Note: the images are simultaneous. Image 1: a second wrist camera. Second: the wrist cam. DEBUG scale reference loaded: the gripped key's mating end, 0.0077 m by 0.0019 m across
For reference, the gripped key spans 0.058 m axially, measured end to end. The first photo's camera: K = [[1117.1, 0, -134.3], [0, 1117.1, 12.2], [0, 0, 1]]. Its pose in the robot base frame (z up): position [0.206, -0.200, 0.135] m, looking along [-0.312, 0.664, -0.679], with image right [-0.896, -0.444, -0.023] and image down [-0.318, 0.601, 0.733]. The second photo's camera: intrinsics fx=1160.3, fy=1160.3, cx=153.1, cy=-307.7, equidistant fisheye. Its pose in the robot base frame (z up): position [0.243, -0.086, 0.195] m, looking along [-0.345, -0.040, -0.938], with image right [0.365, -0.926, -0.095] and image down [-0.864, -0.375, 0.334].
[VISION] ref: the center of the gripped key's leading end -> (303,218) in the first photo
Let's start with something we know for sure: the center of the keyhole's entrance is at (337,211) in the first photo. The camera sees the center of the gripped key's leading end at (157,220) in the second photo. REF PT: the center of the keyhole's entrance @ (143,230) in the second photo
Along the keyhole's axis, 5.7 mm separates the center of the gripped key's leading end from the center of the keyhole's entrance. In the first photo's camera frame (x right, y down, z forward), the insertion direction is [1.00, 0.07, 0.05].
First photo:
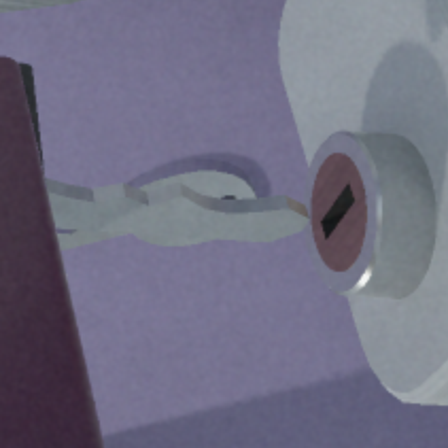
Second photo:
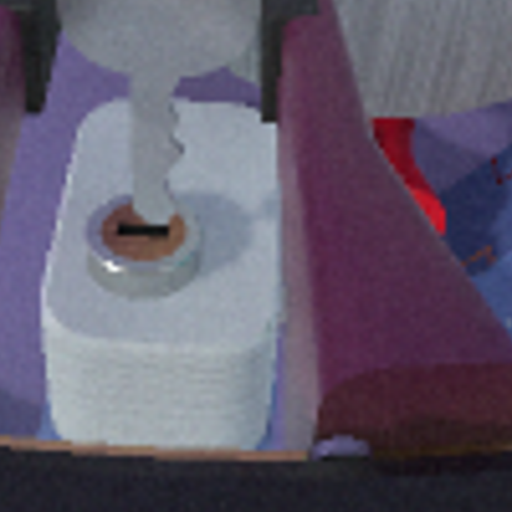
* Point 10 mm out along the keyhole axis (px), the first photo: (253,206)
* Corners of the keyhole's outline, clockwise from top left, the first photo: (349,181), (355,201), (326,240), (320,221)
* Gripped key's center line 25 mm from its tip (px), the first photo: (84,203)
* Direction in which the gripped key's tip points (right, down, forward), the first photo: [1.00, 0.07, 0.05]
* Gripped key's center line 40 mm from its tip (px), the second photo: (158,15)
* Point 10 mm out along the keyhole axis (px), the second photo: (143,187)
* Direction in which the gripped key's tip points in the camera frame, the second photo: [0.00, 0.94, 0.34]
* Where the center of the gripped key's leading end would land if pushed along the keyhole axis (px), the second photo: (157,244)
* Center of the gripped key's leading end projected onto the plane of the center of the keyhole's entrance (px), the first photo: (353,221)
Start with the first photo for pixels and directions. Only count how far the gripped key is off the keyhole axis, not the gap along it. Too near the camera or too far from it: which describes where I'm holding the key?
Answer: Too near the camera.
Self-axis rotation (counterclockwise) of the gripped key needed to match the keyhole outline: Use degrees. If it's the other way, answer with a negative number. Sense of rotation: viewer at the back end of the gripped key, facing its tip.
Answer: -2
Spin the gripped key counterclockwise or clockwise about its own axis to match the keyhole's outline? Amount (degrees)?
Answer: Clockwise, 2 deg
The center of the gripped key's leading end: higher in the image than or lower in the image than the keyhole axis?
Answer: Lower
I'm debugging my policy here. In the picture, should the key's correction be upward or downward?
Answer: Upward
